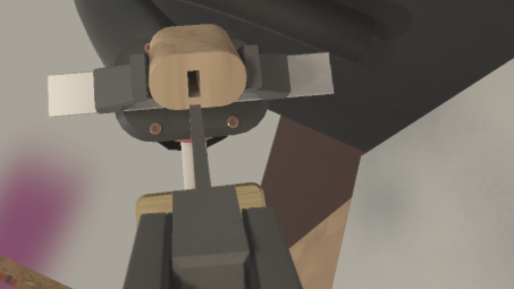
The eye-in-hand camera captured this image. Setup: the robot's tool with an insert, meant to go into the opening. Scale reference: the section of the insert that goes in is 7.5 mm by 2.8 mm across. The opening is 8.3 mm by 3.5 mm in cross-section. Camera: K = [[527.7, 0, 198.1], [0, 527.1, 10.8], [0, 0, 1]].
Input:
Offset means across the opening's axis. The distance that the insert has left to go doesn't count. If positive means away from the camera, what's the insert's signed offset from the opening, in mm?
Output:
+1.5 mm
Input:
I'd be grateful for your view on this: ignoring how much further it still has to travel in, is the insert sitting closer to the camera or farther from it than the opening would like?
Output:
farther
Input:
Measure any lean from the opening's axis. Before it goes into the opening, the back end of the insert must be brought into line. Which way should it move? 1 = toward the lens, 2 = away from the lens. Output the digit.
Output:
2
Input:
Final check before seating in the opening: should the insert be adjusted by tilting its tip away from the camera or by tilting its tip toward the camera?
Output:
It should be adjusted by tilting its tip 3° toward the camera.
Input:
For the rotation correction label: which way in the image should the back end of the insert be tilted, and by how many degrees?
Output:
Right, 2°
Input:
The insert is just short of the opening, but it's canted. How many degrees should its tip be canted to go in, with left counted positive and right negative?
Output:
+2°
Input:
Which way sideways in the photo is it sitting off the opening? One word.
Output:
left
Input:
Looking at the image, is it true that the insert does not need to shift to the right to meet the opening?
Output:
No
